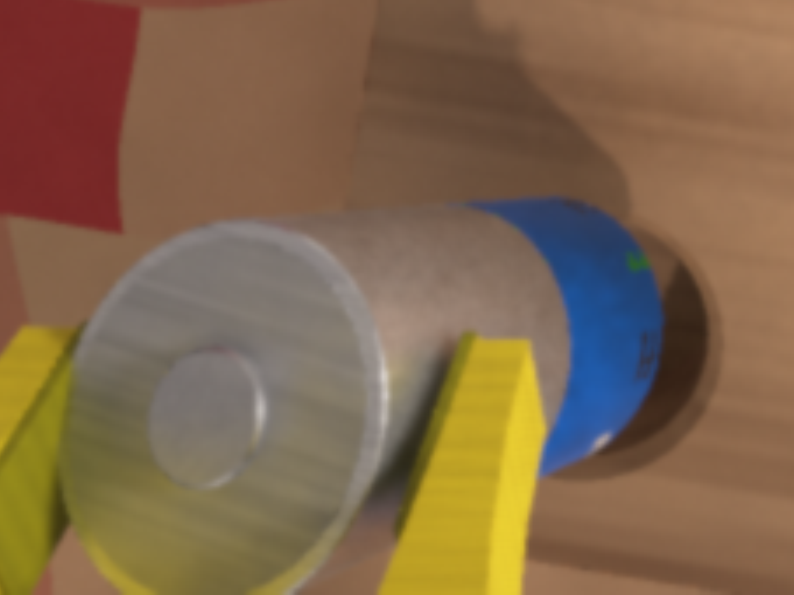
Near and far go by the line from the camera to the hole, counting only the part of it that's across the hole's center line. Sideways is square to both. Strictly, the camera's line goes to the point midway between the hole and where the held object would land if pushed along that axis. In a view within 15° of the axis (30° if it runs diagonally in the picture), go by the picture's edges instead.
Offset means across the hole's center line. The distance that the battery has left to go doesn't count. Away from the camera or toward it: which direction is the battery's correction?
Away from the camera.
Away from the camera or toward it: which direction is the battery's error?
Toward the camera.
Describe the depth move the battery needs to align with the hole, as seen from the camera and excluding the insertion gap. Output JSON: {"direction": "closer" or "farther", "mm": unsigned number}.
{"direction": "farther", "mm": 7.6}
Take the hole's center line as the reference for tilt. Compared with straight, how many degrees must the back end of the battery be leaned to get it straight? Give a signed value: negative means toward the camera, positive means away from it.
+10.9°
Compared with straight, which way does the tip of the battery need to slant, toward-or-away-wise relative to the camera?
Toward the camera
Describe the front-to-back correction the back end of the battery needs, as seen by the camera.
Leaning away from the camera
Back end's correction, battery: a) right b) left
a
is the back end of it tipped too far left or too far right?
left
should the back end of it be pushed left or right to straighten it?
right
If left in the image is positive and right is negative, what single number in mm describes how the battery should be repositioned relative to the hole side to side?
-4.1 mm
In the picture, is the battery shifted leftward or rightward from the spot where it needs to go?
It's shifted leftward.
